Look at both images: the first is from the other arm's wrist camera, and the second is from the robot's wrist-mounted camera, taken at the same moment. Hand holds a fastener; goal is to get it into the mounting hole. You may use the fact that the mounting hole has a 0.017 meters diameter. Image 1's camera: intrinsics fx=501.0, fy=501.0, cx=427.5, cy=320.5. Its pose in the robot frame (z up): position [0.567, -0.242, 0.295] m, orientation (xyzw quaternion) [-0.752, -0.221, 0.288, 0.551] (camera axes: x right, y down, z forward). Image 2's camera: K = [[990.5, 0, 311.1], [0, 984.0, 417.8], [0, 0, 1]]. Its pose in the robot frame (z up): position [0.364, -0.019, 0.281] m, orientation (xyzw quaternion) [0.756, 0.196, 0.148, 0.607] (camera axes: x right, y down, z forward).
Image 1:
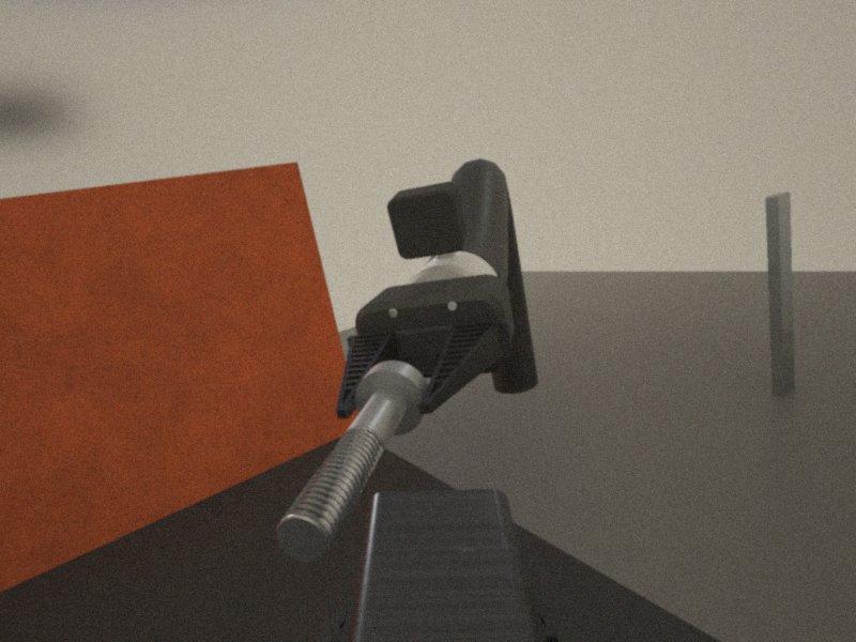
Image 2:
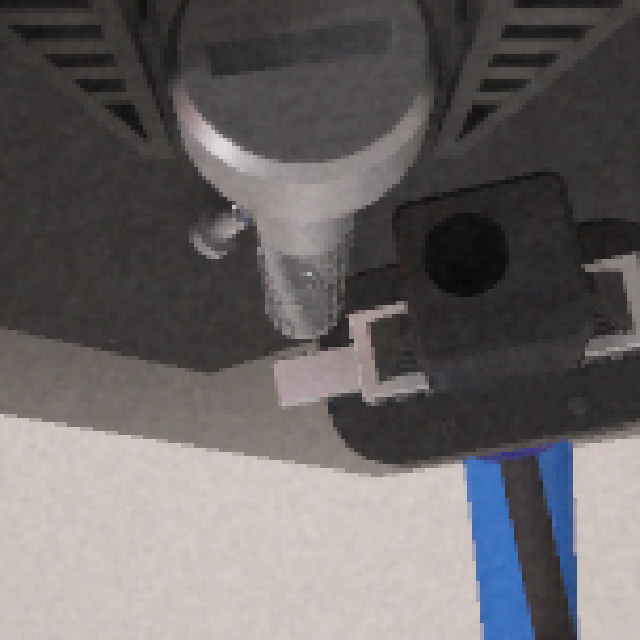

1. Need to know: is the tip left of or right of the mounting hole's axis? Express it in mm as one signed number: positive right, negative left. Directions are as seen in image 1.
-33.2

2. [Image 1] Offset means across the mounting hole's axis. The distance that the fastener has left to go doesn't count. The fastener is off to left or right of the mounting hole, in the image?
Left

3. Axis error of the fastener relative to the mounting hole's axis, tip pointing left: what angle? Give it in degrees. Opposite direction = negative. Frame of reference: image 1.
13

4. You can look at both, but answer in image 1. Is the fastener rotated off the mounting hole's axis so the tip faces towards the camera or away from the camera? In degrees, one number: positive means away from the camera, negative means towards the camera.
-1
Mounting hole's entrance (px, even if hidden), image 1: (424, 551)
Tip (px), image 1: (301, 540)
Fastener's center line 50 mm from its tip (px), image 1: (364, 442)
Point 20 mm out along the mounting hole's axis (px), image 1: (425, 499)
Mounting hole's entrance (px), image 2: (465, 254)
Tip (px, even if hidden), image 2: (304, 302)
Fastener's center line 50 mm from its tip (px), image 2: (303, 204)
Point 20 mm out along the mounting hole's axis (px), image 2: (460, 227)
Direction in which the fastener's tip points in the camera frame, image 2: [-0.01, 0.18, 0.98]
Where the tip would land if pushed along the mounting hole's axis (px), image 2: (305, 304)
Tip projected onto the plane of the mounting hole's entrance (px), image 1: (300, 545)

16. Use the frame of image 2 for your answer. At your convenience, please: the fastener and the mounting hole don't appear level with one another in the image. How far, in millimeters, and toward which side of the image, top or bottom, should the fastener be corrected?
Toward the top, 8.7 mm
